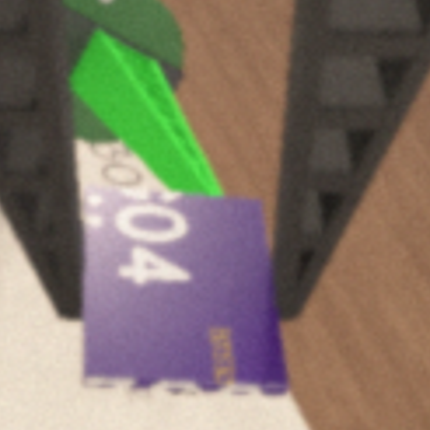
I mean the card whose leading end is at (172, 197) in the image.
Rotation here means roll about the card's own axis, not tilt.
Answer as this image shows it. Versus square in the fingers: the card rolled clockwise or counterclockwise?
Clockwise
